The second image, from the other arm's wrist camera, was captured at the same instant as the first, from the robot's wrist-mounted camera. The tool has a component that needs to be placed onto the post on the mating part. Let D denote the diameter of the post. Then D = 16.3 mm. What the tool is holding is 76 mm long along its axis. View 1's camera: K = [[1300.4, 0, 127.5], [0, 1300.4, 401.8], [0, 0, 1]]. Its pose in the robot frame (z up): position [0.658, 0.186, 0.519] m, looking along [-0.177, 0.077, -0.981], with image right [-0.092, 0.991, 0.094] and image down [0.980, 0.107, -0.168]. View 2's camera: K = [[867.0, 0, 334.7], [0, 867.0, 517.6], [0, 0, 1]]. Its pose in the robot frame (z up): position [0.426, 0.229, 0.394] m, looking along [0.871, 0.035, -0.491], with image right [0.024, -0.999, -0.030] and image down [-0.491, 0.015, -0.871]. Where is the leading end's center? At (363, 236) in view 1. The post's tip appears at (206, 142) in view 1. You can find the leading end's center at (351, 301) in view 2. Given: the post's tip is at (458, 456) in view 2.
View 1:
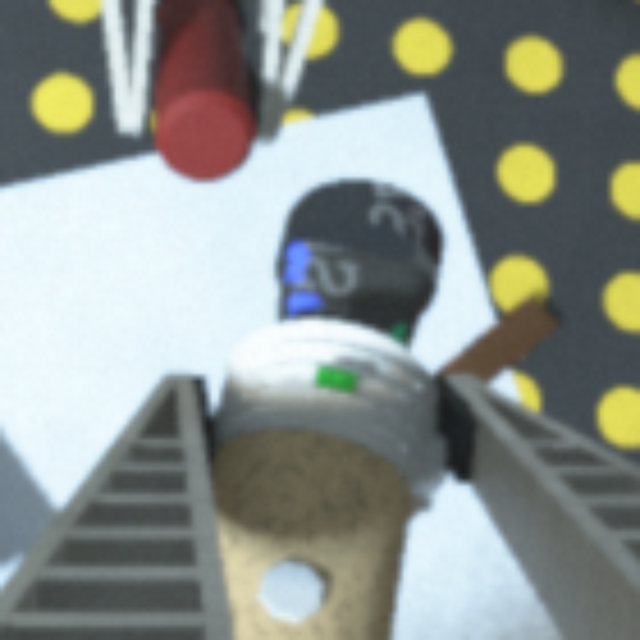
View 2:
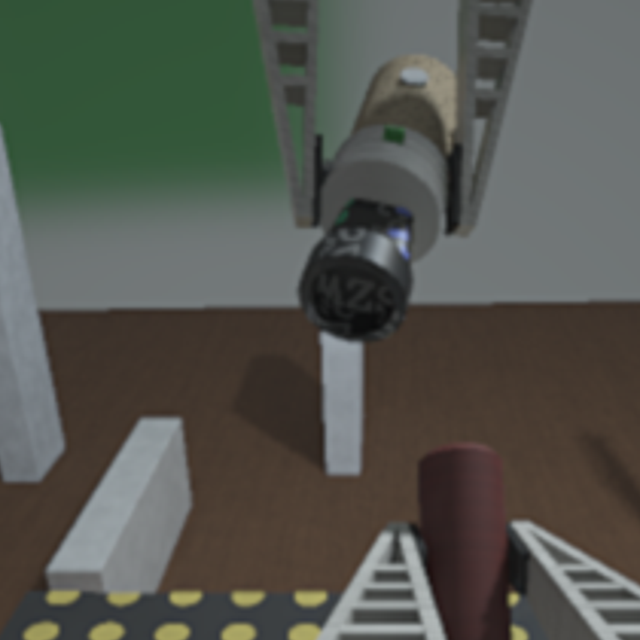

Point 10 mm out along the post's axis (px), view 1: (208, 170)
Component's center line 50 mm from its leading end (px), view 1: (301, 533)
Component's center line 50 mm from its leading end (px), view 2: (396, 162)
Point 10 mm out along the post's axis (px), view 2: (456, 408)
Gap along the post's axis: 32 mm
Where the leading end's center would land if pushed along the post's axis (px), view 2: (352, 450)
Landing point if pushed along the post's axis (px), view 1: (336, 136)
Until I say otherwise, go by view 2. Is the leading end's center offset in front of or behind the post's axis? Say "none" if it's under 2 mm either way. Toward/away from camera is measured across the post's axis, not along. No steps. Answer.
In front
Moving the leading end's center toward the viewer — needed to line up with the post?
No
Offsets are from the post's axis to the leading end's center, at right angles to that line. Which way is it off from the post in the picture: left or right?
Left
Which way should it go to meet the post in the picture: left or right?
Right
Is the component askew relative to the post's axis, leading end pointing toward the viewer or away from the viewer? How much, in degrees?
Toward, 19.0 degrees
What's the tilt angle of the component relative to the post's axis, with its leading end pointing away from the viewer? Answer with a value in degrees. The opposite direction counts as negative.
-19.0
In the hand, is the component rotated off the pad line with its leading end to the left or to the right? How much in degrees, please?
Left, 14.3 degrees
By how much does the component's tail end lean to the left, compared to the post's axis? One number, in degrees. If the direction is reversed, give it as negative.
-11.1
